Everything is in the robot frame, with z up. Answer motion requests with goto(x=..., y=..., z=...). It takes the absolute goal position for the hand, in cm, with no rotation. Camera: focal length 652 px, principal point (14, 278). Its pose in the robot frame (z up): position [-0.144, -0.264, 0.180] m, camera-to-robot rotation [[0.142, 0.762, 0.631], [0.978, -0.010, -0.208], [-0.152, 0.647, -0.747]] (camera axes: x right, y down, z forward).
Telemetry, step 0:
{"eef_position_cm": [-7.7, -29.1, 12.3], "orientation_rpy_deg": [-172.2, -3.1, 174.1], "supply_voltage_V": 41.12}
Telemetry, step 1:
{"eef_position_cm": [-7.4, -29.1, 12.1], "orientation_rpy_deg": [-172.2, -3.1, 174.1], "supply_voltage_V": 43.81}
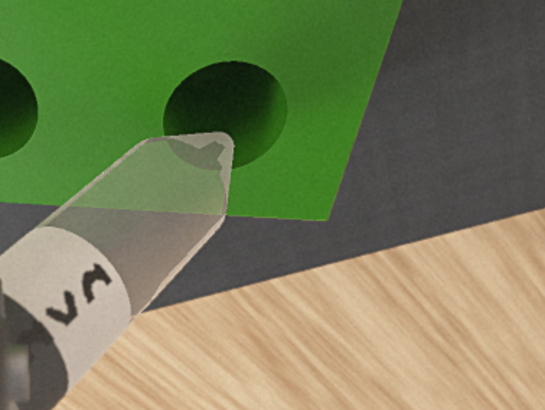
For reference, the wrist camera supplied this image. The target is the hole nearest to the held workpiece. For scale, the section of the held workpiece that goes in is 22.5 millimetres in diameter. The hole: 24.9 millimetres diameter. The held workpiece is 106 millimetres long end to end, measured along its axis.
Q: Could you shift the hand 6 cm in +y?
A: goto(x=-7.4, y=-23.1, z=12.1)
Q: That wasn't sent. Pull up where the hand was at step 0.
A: [-7.7, -29.1, 12.3]
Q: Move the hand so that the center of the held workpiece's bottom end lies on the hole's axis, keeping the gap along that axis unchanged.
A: goto(x=-7.8, y=-29.0, z=12.1)
